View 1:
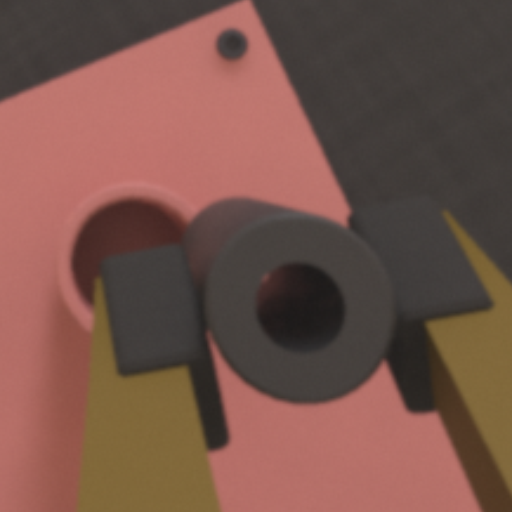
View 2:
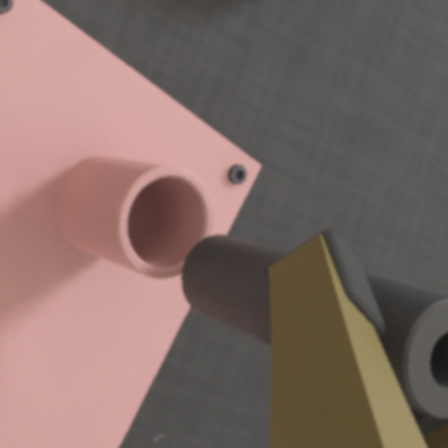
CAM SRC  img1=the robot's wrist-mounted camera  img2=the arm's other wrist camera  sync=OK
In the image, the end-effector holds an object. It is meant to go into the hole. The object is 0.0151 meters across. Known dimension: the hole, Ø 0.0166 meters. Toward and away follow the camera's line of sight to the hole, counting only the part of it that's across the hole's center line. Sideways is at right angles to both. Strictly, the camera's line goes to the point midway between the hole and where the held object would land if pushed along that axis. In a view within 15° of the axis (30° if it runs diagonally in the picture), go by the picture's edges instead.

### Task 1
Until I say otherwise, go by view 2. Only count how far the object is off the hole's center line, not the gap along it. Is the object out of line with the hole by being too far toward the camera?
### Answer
No
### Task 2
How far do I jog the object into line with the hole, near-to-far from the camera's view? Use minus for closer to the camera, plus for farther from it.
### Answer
-11 mm
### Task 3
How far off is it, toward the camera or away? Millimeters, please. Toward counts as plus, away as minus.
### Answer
-11 mm
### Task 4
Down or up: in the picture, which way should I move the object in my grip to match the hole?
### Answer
up
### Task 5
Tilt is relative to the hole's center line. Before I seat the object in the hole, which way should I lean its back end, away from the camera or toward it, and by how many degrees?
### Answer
Away from the camera, by 3 degrees.
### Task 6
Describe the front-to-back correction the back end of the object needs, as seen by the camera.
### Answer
Leaning away from the camera
